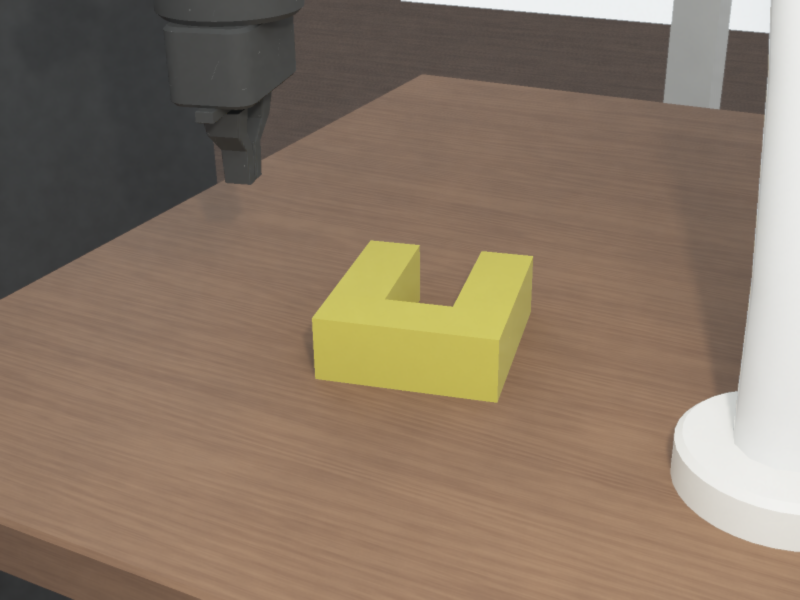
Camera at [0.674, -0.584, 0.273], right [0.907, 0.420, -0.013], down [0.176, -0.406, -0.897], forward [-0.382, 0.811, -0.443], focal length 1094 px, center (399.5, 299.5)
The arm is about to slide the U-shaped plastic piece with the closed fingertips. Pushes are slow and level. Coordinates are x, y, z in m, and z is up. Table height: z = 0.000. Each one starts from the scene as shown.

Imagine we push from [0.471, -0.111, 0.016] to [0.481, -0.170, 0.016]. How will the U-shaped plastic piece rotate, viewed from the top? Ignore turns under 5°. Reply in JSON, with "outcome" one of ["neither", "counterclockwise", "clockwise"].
{"outcome": "neither"}

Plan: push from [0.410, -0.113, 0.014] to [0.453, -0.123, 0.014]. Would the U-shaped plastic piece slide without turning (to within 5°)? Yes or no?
Yes

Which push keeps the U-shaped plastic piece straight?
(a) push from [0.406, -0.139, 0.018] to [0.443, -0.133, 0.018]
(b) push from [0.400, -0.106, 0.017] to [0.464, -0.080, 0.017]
(a)

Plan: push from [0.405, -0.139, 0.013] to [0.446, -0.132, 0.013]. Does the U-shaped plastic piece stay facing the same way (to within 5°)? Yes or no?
Yes
